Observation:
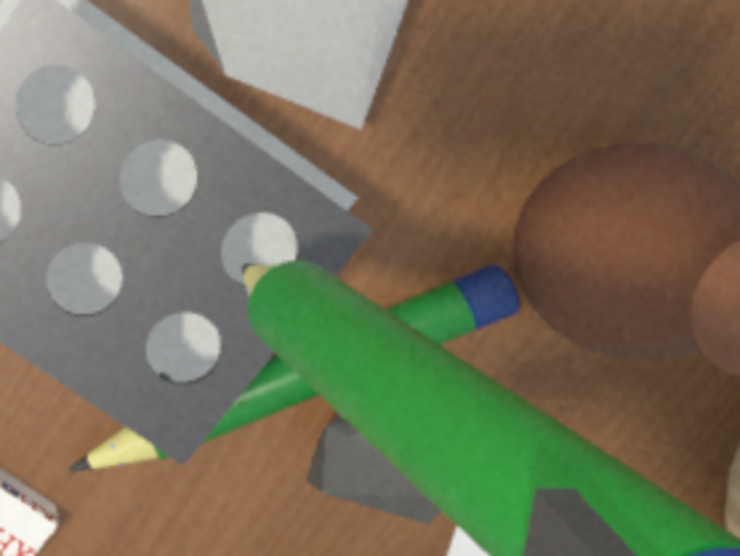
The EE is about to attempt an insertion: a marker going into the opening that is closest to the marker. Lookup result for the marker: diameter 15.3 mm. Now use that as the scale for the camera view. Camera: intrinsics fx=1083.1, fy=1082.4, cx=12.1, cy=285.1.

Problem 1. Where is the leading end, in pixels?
(245, 267)

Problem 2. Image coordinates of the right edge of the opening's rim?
(298, 251)

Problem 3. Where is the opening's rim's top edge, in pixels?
(262, 213)

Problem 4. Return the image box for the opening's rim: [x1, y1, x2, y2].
[221, 213, 298, 288]

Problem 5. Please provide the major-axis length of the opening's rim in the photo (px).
79 px

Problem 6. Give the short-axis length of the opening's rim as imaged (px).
74 px

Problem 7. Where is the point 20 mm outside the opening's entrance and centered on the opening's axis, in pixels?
(280, 273)

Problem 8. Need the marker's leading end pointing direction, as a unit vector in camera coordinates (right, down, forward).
[-0.10, -0.26, 0.96]

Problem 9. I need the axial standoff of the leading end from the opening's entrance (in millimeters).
24.1 mm

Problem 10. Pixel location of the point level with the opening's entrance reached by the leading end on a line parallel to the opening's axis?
(224, 241)

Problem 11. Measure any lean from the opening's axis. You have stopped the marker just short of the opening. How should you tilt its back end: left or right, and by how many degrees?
Left, 8°

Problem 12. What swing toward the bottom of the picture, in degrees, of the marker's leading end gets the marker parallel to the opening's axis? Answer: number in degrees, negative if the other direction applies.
1

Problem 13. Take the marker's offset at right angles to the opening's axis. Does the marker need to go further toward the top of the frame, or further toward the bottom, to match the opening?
Further toward the bottom
